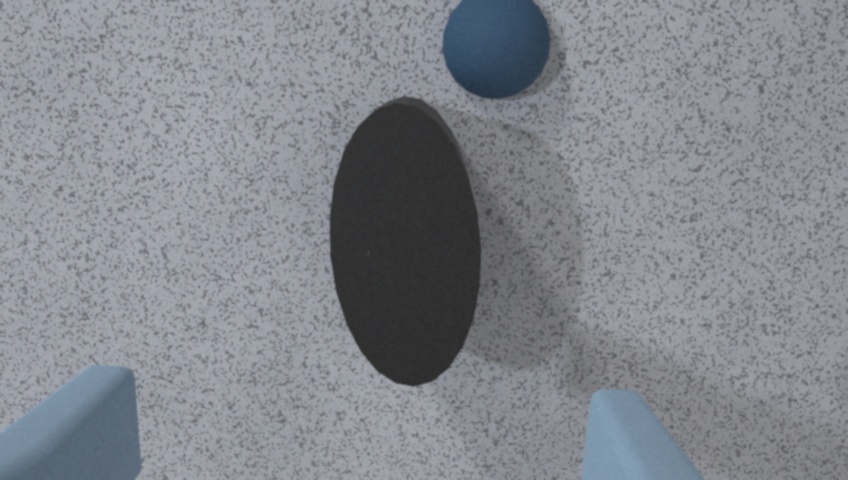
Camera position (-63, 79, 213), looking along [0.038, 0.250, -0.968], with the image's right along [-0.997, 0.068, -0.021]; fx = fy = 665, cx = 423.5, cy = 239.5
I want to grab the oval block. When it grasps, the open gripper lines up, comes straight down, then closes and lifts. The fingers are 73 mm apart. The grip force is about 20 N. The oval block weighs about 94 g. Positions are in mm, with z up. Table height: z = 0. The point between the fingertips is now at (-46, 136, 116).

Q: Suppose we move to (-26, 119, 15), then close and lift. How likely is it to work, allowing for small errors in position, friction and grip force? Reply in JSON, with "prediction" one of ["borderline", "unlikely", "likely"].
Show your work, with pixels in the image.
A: Open fingertips: (206, 207) and (445, 217)
Their height above the table: 15 mm
Way in: a finger hits the oval block at (467, 276).
Answer: {"prediction": "unlikely"}

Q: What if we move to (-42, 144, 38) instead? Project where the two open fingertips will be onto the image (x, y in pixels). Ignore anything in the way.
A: (248, 307) and (509, 319)

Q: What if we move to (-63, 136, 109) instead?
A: (252, 396) and (675, 416)

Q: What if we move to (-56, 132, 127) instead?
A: (164, 437) and (669, 461)

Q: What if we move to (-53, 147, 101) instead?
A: (216, 434) and (603, 452)

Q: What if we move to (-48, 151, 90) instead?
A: (213, 424) and (567, 441)
